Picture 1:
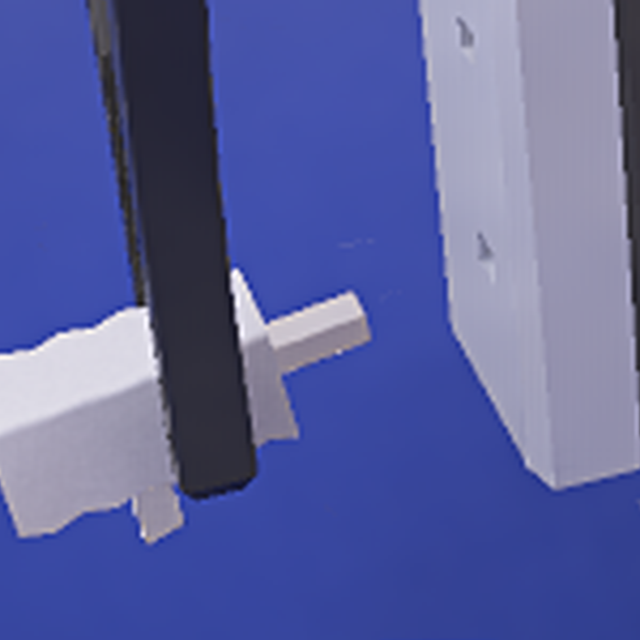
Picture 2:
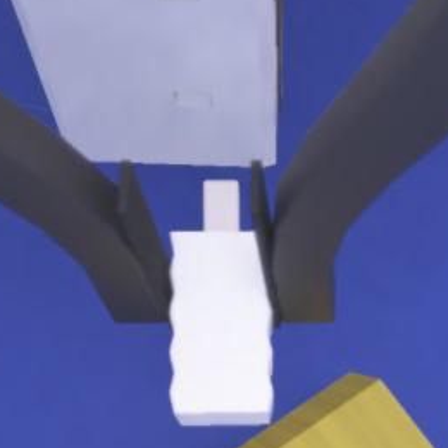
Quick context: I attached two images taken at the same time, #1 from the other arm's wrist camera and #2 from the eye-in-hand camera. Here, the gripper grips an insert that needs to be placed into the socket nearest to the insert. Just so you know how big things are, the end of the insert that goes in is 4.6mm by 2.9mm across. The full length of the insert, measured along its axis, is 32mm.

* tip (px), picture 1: [361, 316]
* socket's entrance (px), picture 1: [486, 257]
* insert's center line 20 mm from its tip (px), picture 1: [134, 401]
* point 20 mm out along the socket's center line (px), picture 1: [265, 304]
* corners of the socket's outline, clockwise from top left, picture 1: [478, 229], [492, 252], [495, 285], [481, 262]
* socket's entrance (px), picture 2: [193, 99]
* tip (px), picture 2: [221, 184]
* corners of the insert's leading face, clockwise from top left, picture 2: [203, 180], [238, 180], [239, 188], [204, 188]
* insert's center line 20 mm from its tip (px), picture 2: [222, 331]
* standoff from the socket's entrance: 12 mm
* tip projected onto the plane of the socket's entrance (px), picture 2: [225, 104]
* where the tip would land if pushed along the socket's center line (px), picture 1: [500, 285]
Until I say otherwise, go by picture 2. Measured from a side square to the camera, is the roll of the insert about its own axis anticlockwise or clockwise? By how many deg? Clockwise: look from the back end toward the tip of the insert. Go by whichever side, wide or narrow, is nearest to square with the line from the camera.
3° anticlockwise
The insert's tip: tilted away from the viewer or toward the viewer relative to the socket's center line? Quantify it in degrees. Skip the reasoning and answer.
8° toward
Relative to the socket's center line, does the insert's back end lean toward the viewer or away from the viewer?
away
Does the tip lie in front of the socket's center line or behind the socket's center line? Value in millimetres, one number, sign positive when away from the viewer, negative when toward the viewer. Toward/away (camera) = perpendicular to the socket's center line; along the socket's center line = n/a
0
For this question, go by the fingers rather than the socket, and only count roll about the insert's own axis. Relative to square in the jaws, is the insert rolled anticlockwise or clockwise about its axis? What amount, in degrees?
4° clockwise
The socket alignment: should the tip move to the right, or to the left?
left
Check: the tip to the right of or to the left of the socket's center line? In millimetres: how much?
4 mm right
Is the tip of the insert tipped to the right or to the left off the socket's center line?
left
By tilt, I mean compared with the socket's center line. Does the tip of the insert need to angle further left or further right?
Further right
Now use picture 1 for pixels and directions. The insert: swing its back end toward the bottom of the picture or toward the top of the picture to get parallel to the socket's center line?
up
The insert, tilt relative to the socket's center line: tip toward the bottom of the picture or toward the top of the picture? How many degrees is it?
8° up
